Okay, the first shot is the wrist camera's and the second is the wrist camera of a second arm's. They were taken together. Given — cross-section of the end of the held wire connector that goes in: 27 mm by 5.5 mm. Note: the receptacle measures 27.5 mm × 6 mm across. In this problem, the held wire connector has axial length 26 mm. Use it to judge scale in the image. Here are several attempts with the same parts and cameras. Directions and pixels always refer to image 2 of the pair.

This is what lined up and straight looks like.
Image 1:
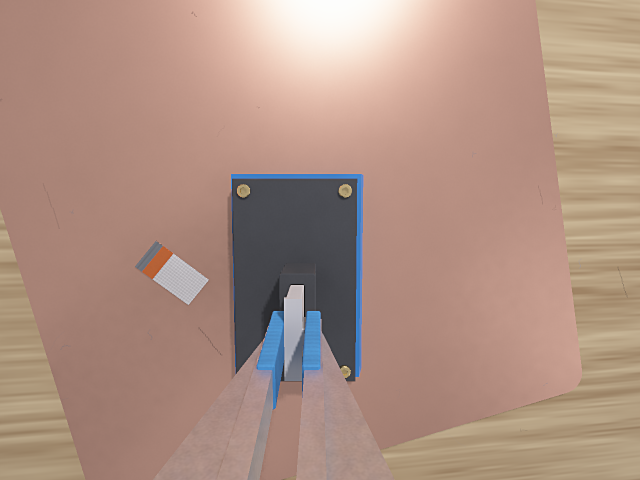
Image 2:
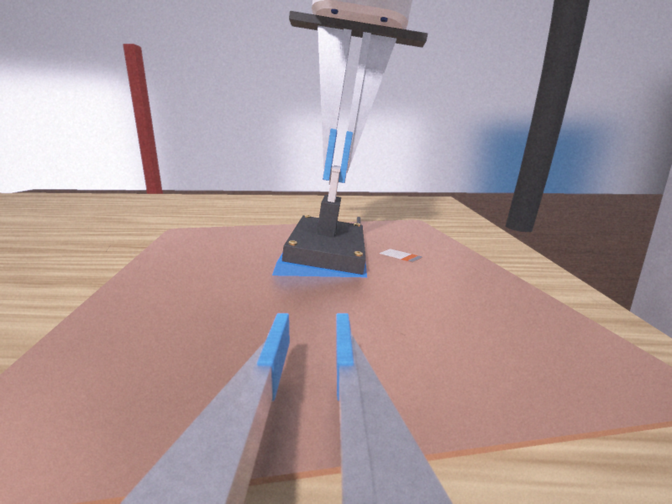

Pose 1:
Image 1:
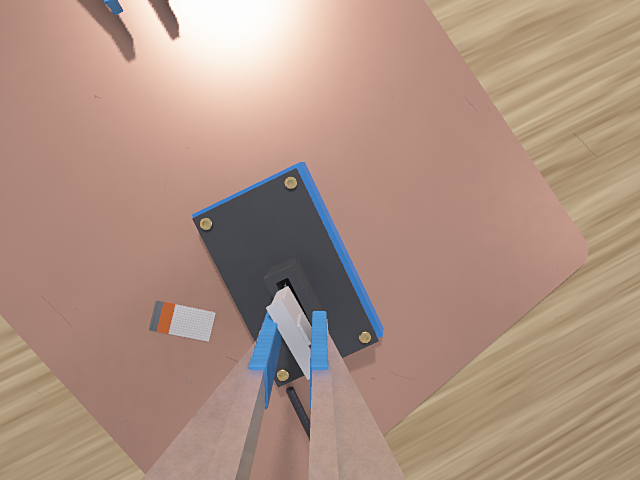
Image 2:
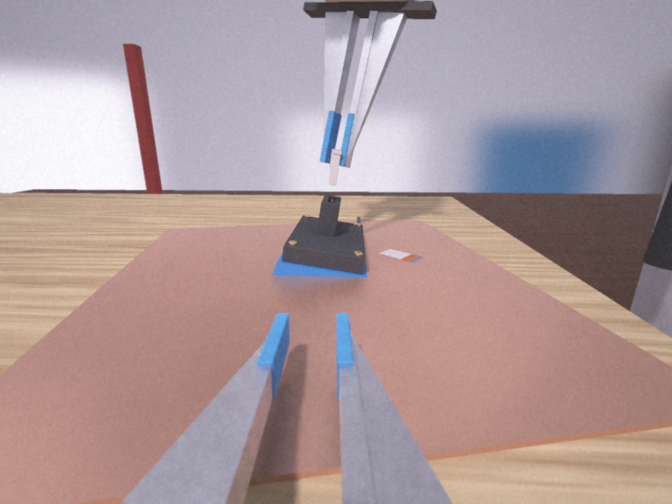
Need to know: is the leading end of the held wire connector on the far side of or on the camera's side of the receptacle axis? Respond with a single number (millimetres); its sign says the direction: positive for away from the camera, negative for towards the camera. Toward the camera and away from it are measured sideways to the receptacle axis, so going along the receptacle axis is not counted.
1.1
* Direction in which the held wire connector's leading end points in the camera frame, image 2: [-0.15, 0.94, 0.31]

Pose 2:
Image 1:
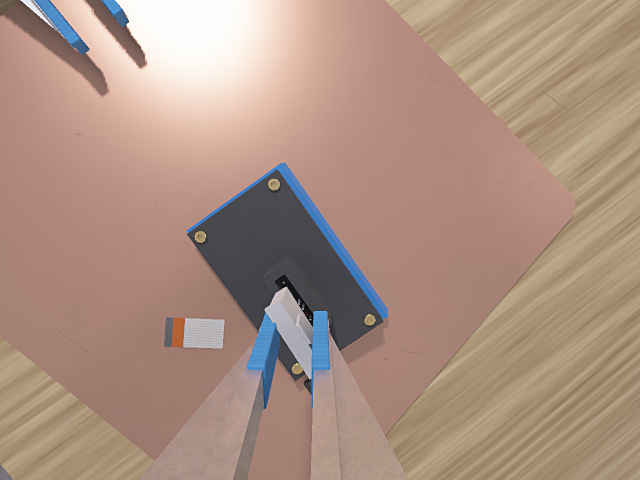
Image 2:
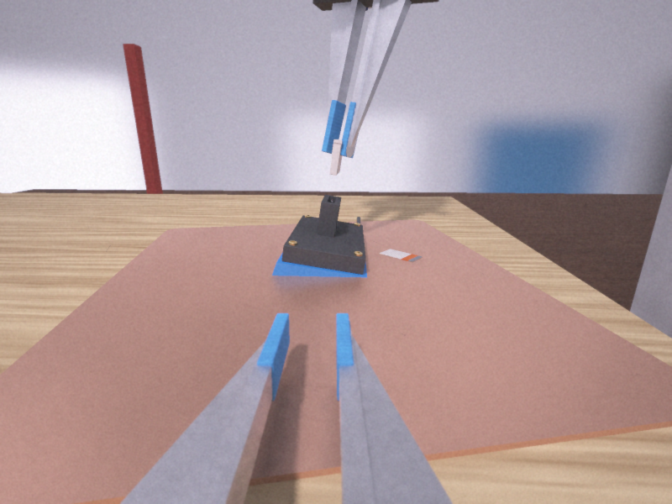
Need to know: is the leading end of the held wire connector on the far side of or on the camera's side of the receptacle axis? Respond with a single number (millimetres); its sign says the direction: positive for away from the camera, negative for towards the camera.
2.0
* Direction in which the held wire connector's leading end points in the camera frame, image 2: [-0.15, 0.94, 0.31]

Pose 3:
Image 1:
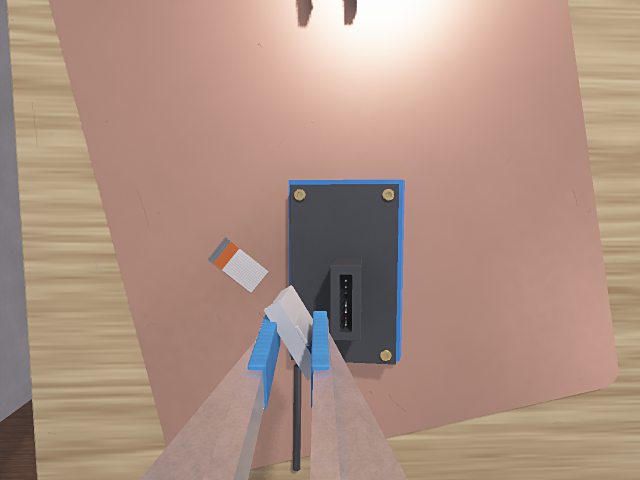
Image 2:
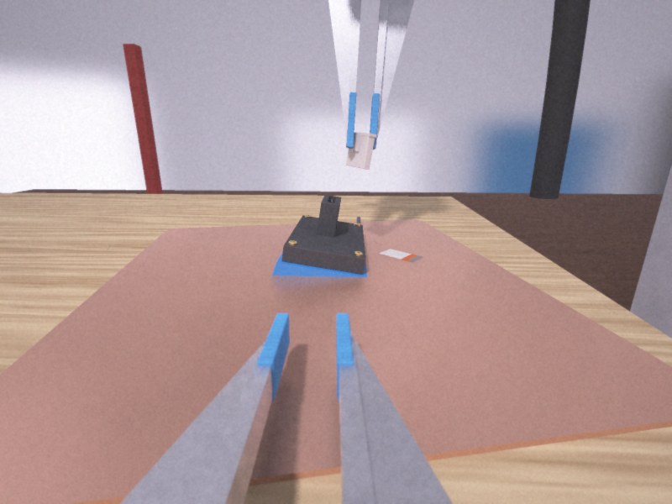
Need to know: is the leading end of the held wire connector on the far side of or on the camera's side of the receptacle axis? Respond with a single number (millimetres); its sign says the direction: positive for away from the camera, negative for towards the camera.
-1.5
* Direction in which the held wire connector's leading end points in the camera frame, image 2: [-0.15, 0.95, 0.27]

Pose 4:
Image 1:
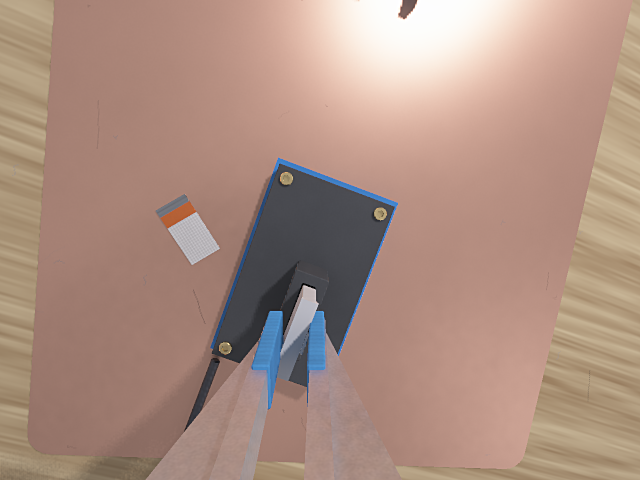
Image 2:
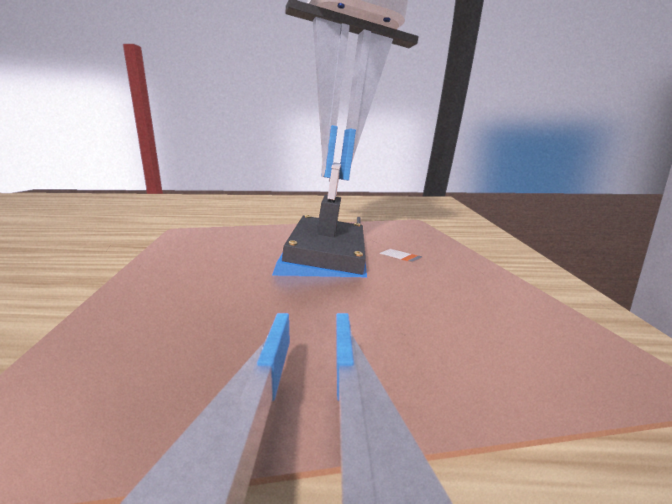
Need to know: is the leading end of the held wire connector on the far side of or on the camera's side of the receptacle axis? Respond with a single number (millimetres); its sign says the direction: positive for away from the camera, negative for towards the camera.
0.1
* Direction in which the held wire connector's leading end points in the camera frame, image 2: [-0.15, 0.94, 0.32]
